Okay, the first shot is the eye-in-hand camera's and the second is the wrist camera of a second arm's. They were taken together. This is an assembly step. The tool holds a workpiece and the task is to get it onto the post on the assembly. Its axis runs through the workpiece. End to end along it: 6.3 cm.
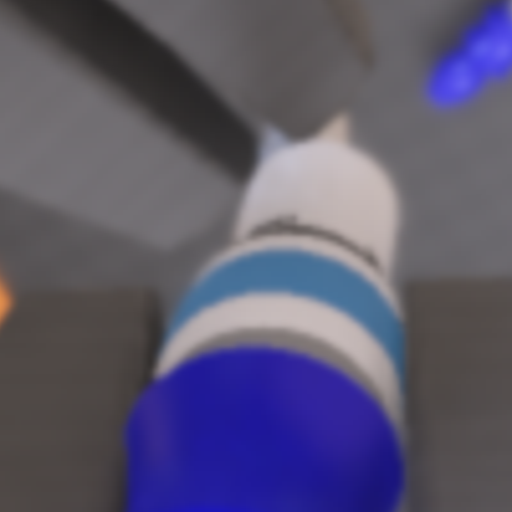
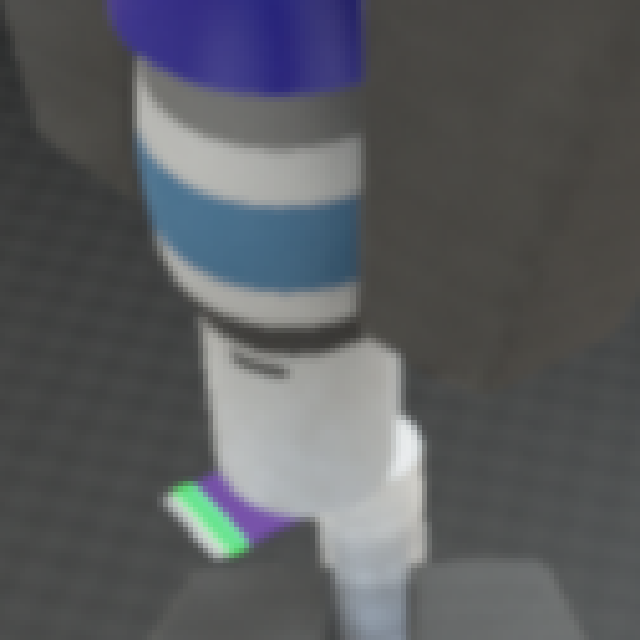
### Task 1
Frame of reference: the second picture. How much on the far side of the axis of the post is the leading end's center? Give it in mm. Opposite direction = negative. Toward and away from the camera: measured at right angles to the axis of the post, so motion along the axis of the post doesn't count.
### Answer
-0.3
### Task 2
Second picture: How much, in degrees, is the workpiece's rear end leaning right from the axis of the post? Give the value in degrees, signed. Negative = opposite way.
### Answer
+2
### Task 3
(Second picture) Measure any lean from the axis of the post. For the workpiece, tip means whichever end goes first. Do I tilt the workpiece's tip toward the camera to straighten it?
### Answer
Yes.
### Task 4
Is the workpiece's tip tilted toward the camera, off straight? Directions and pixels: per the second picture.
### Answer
No.
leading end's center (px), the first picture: (322, 208)
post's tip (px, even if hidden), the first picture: (296, 238)
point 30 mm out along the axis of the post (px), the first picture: (277, 498)
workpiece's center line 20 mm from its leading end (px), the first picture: (287, 360)
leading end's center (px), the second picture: (308, 449)
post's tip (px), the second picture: (364, 446)
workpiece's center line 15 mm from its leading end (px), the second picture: (296, 255)
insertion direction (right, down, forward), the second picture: [0.01, 0.69, 0.72]
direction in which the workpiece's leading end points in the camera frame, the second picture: [-0.04, 0.64, 0.76]
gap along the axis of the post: 0.5 mm
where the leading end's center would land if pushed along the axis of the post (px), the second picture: (309, 455)
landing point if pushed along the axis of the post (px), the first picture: (322, 204)
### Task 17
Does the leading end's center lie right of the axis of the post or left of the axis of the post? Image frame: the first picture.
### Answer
right
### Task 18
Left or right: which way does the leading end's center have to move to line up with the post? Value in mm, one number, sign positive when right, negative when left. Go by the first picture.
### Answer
-1.6
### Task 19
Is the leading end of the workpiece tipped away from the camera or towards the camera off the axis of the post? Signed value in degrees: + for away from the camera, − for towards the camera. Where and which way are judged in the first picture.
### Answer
0
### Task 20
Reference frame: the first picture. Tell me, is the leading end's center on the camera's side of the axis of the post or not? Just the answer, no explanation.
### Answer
yes
